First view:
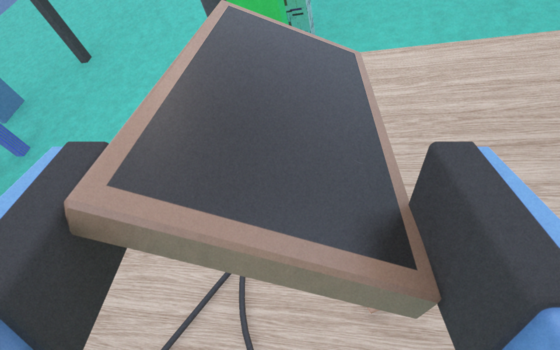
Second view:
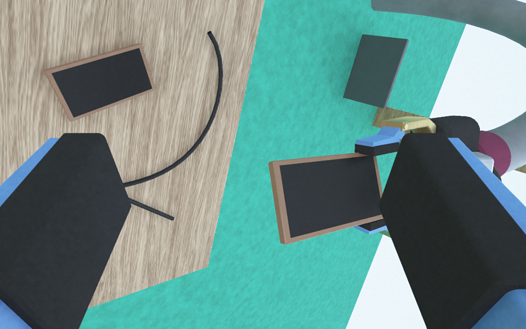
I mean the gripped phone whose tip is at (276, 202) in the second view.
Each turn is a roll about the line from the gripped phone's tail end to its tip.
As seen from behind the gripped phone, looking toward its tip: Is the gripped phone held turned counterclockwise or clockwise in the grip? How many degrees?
19 deg clockwise

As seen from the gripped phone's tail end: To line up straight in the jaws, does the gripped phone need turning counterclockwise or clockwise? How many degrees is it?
19 deg counterclockwise

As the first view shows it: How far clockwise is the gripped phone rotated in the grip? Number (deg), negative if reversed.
+19

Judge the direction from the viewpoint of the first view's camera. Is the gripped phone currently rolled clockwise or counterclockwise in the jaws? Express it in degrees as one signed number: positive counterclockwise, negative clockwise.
-19
